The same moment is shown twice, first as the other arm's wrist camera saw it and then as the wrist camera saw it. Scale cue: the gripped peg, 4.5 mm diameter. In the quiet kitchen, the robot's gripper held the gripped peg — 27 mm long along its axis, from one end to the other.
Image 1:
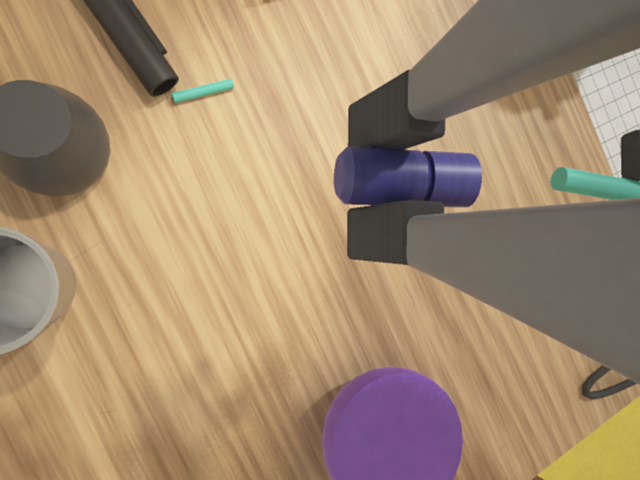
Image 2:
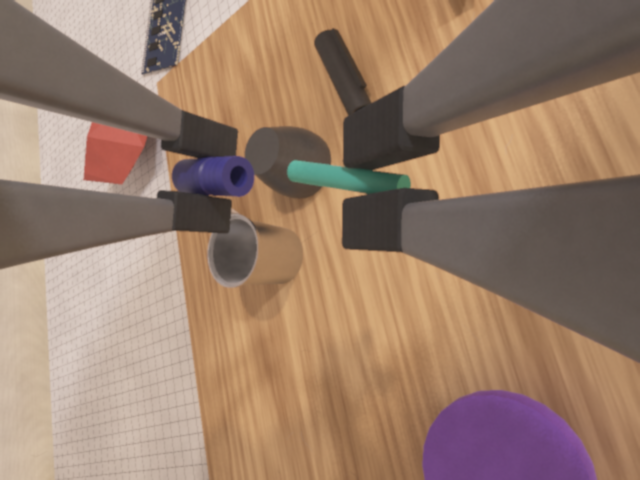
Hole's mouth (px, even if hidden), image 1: [466, 180]
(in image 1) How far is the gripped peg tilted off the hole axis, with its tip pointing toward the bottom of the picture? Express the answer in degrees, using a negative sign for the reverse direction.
-7
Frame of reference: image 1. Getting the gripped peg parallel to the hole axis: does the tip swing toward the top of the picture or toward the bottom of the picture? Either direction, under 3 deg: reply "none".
Down
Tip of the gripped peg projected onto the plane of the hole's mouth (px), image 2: [239, 172]
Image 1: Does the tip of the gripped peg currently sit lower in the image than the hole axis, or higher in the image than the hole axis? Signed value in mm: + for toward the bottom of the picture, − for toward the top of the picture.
-1
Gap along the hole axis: 19 mm
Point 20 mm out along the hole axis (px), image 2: [296, 176]
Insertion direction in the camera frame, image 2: [-0.74, -0.09, 0.67]
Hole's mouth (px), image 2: [238, 176]
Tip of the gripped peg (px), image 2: [295, 171]
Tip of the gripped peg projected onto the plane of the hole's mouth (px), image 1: [466, 174]
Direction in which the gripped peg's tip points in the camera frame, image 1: [-0.97, -0.12, -0.22]
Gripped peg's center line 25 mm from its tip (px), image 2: [392, 185]
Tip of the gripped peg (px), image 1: [558, 178]
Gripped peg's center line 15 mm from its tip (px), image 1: [623, 190]
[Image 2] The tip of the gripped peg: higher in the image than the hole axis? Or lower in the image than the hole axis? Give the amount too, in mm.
Higher, 1 mm
